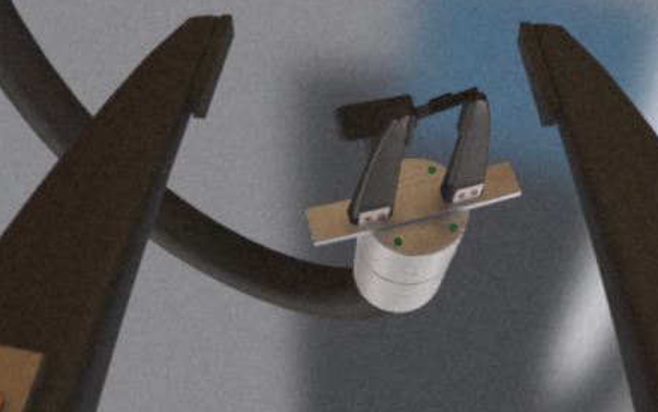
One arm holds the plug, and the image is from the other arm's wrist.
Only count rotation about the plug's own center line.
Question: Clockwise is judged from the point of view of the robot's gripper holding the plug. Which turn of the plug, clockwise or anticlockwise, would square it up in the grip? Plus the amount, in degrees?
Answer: Anticlockwise, 7°
